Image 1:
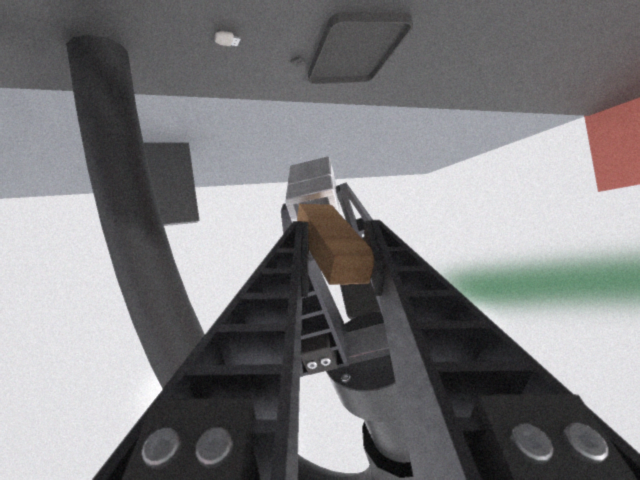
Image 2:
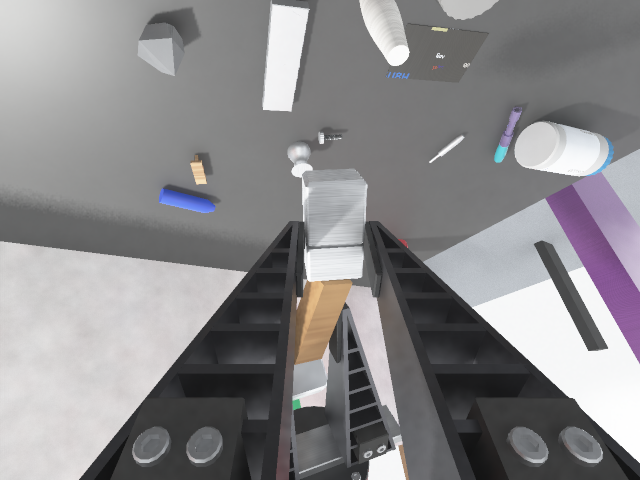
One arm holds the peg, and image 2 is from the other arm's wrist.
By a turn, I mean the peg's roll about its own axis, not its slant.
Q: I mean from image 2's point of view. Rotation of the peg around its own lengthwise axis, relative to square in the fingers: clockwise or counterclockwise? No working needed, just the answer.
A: Counterclockwise
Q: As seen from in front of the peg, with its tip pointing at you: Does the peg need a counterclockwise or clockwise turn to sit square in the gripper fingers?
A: Clockwise
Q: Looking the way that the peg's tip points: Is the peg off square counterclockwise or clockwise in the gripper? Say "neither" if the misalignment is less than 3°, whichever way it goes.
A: Clockwise
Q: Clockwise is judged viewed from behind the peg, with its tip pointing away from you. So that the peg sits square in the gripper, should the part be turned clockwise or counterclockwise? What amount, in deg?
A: Counterclockwise, 10.3°
